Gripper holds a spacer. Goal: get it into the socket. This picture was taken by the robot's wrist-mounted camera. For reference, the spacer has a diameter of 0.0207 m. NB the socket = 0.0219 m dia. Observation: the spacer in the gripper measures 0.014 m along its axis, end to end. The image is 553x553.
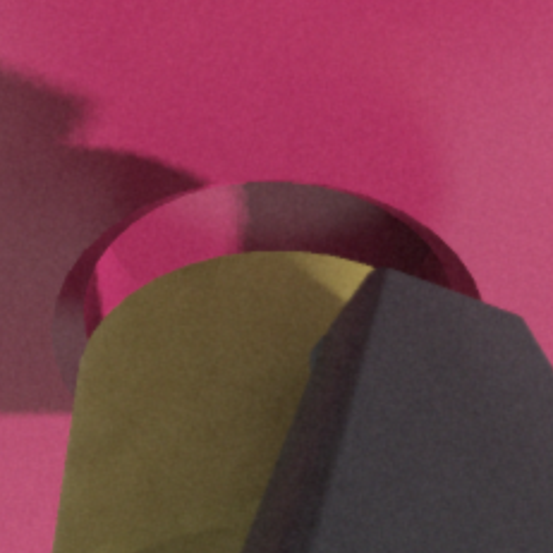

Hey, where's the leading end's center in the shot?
(276, 396)

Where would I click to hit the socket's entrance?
(269, 343)

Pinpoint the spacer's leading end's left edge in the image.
(77, 395)

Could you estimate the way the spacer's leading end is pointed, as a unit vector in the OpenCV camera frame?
[0.00, -0.52, 0.86]

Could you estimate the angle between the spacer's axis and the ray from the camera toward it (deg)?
50°

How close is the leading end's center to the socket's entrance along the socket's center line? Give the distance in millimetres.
7.7 mm

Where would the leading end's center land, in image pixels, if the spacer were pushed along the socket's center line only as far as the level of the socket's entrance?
(276, 286)

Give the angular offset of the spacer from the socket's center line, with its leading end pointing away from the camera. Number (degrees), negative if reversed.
0

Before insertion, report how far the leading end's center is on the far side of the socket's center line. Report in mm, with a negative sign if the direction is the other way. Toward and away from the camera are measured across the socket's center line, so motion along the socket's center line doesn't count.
-4.6

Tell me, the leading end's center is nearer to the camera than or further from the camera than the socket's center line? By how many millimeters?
nearer, 4.6 mm

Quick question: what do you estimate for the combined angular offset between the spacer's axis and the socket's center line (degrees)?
0°
